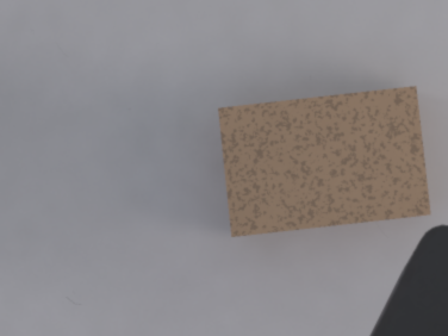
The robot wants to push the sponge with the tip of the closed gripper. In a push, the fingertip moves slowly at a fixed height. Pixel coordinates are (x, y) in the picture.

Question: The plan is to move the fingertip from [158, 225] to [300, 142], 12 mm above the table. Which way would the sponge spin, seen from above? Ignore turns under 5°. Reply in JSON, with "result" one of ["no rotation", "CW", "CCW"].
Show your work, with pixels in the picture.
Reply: In the picture, it goes mostly right.
The center of mass is at [326, 162].
The push's line passes above the center of mass.
Pushing right, above the center of mass, turns it clockwise.
Answer: {"result": "CW"}
